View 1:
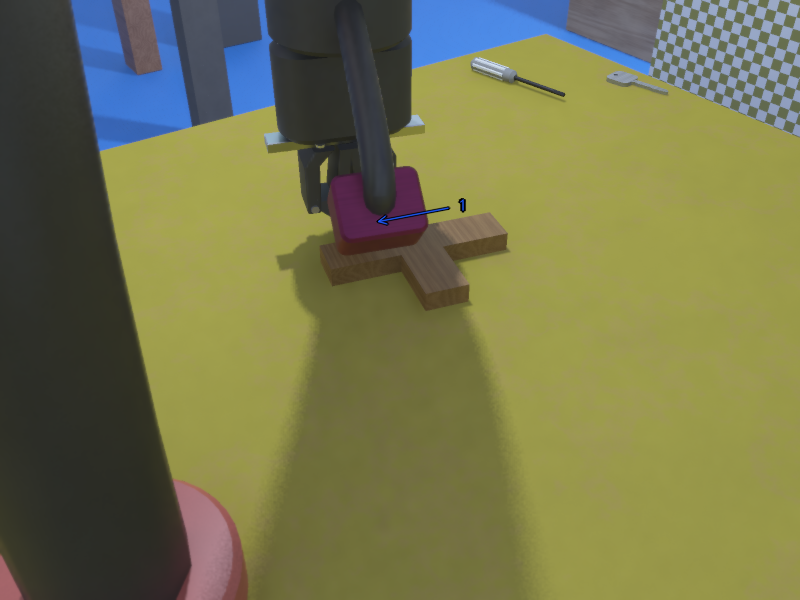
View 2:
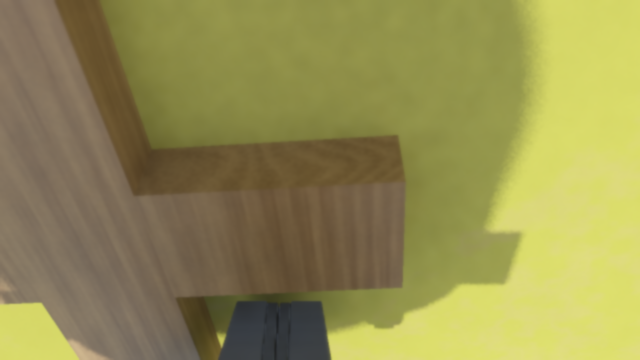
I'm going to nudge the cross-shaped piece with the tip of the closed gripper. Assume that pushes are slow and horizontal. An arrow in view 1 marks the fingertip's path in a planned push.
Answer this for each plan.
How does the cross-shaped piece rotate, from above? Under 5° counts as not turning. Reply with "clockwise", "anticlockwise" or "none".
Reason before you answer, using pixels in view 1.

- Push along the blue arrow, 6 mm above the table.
Center of mass: [414, 247]
Path: [448, 208] to [378, 221]
Looking along the push, its line passes 35 mm right of the center of mass.
Pushing on the right turns it counterclockwise.
Answer: anticlockwise
